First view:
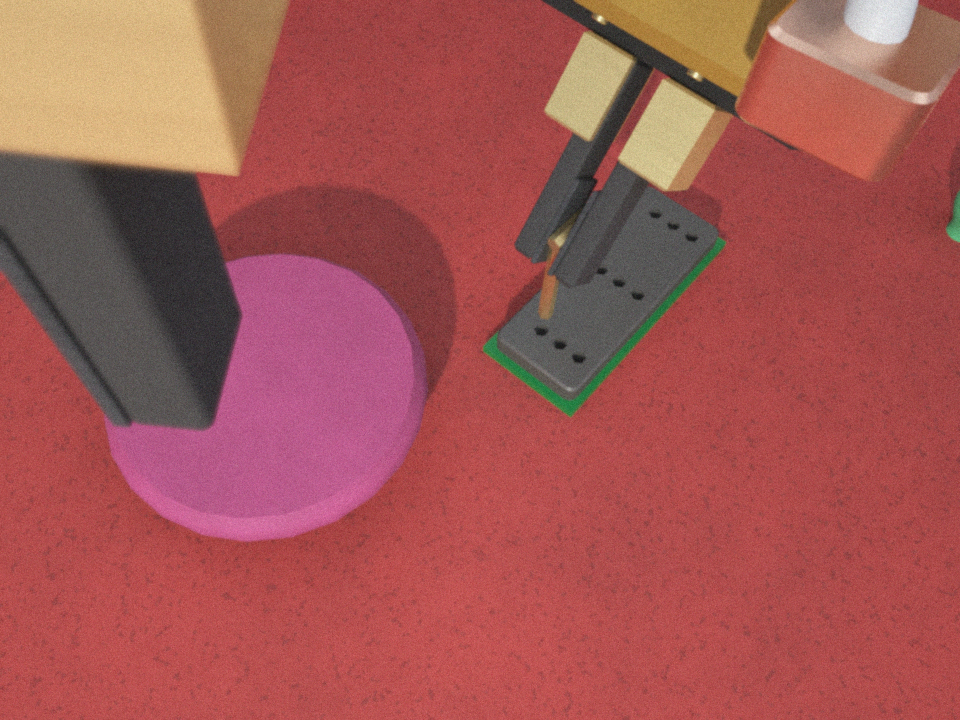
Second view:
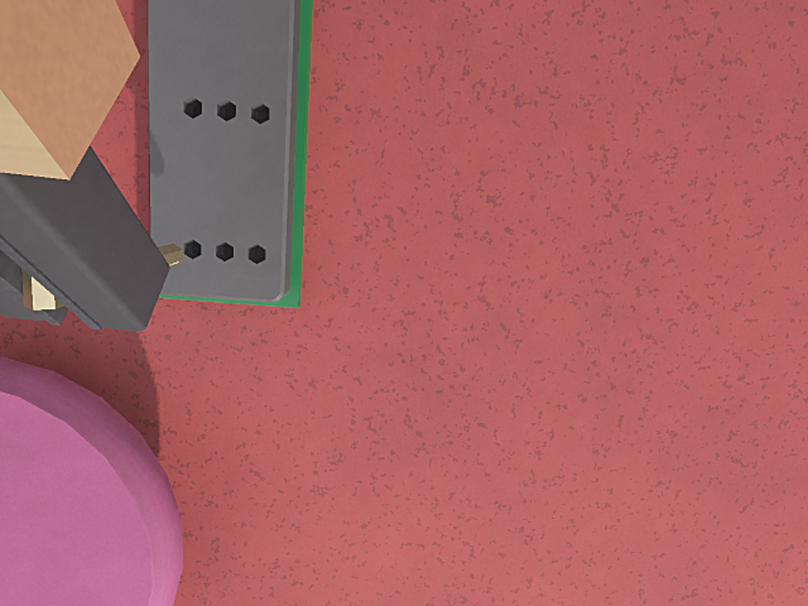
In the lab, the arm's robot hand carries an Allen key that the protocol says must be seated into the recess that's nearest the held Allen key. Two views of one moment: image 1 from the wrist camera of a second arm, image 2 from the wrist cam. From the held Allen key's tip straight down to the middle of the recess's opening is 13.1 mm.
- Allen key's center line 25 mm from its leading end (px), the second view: (124, 267)
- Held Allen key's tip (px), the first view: (545, 313)
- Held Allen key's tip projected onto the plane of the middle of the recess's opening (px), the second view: (194, 250)
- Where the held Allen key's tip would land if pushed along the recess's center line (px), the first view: (542, 331)
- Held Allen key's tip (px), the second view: (174, 253)
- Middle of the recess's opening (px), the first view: (541, 330)
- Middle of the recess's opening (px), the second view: (192, 249)
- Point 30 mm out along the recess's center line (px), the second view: (136, 256)
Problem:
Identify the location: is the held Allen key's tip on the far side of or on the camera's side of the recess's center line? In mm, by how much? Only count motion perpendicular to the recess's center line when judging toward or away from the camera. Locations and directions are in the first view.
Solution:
0.7 mm to the camera's side
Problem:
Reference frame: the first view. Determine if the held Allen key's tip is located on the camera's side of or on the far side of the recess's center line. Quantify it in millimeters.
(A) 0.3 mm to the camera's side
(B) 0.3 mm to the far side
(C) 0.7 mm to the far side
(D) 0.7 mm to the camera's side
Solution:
D
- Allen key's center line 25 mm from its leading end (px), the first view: (551, 279)
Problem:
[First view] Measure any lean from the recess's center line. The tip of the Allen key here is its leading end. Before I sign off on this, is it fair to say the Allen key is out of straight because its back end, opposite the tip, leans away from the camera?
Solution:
No
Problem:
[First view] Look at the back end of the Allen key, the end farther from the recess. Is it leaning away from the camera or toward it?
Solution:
Toward it
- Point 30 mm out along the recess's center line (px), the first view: (548, 287)
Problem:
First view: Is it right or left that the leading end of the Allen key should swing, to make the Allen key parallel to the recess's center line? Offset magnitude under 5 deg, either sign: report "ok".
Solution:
ok
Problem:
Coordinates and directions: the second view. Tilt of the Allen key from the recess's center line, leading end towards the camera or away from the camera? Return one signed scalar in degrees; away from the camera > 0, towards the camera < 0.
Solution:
1
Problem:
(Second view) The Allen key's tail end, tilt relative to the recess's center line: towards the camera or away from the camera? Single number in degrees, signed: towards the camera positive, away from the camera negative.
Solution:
1
